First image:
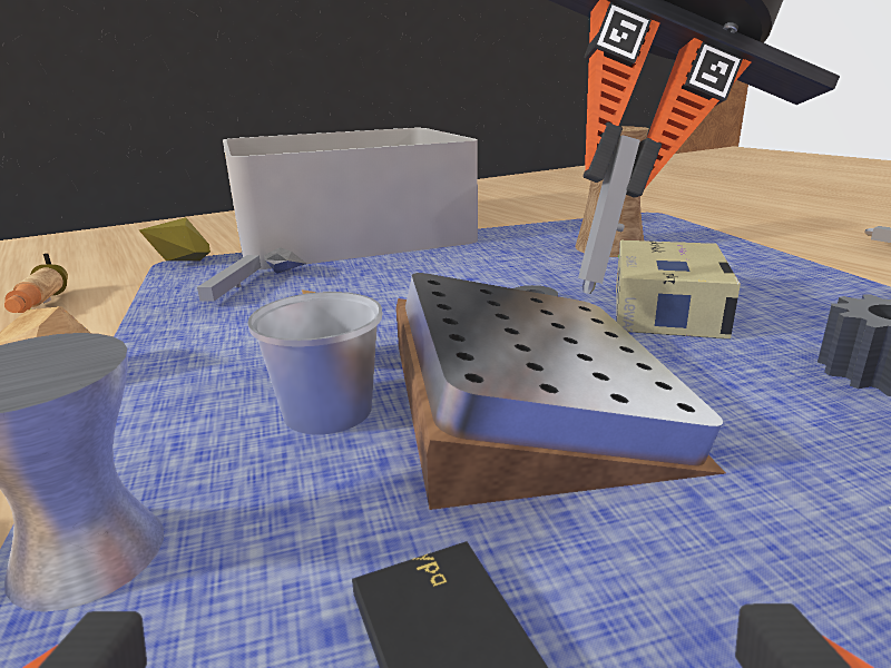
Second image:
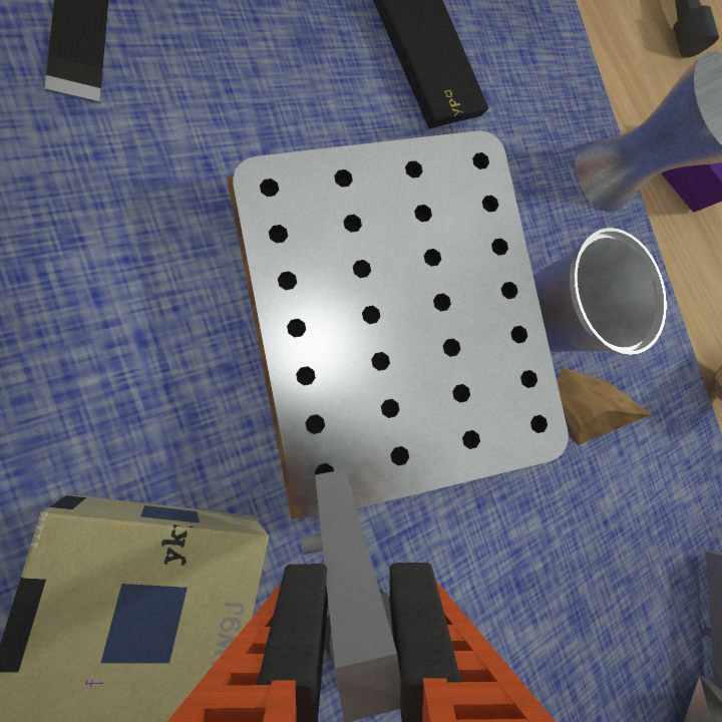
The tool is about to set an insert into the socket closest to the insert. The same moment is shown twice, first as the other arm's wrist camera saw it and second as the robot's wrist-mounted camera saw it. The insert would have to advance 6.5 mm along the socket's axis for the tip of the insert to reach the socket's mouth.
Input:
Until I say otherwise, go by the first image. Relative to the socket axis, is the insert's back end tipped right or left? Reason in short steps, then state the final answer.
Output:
Tip at (586, 293)
50 mm back along its center line: (618, 170)
If it were straight, that would be at (627, 169)
The difference has a component of 8.2 px left
At about 2.64 px/mm, that's 8.2 / 2.64 = 3.1 mm
Its back end leans asin(3.1 / 50) = 4° that way, so its tip points right
Final answer: left
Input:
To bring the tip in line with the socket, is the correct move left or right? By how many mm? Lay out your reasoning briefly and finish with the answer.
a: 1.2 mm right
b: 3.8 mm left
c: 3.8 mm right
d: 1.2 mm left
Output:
Tip at (586, 293), socket at (584, 308)
Gap along the axis ≈ 6.5 mm
Pushed straight in, it lands at (581, 308)
Its miss has a component of 3.0 px left
Scale that way ≈ 2.49 px/mm
Offset = 3.0 / 2.49 = 1.2 mm
Final answer: a
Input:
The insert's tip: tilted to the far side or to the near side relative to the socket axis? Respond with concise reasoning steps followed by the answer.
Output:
If it were straight, the insert would be seen about 77° from end-on
It's seen about 89° from end-on
Its back end leans 89 - 77 = 12° to the far side, so its tip points to the near side
Final answer: near side
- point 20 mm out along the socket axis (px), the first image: (600, 262)
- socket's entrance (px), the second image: (324, 473)
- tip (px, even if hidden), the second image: (330, 478)
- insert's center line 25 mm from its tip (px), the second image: (340, 528)
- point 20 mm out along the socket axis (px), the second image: (330, 488)
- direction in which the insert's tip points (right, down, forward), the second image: [-0.14, -0.14, 0.98]
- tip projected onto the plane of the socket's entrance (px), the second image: (329, 474)
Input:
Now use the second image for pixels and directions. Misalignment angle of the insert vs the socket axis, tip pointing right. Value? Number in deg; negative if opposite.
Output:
0
